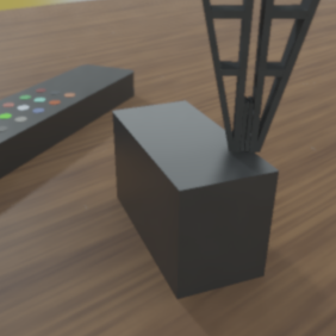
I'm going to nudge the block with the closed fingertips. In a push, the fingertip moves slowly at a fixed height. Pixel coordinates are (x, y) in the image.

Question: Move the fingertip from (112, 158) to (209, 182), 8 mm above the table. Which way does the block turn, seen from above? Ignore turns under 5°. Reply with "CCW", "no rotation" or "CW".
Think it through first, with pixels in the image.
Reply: In the image, it goes mostly right.
The center of mass is at (181, 186). Projected to the push's height, it's at (181, 215).
The push's line passes above the center of mass.
Pushing right, above the center of mass, turns it clockwise.
Answer: CW
